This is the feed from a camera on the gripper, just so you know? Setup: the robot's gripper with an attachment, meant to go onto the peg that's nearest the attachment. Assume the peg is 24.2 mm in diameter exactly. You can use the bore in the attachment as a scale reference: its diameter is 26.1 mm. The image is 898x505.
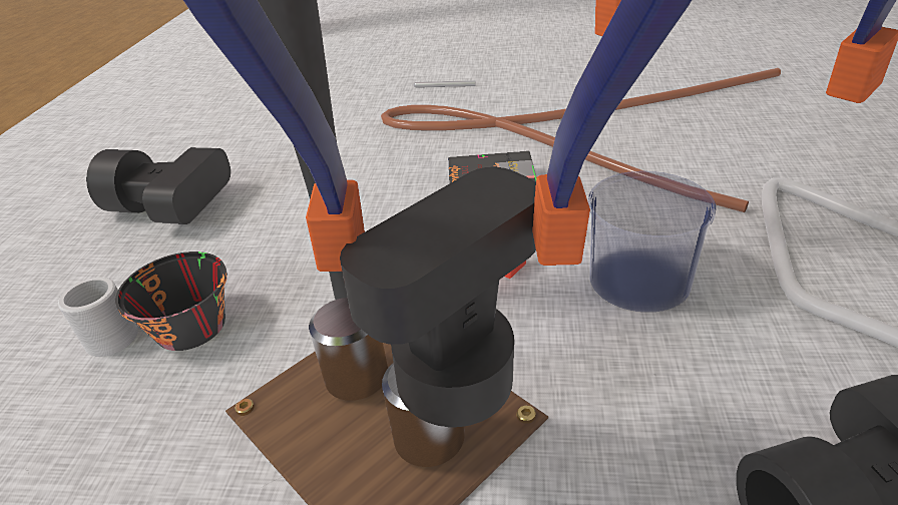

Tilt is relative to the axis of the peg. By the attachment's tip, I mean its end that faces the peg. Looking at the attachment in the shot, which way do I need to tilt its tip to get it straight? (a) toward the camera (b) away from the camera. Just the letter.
a

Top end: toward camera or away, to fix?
away

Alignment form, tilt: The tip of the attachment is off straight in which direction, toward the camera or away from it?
The tip is off straight by 2° away from the camera.

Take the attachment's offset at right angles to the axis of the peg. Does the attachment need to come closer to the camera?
No.

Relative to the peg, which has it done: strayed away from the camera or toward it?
toward

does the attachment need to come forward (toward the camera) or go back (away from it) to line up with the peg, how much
back, 5.7 mm

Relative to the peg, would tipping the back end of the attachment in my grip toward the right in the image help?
No

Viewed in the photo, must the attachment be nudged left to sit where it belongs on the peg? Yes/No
Yes
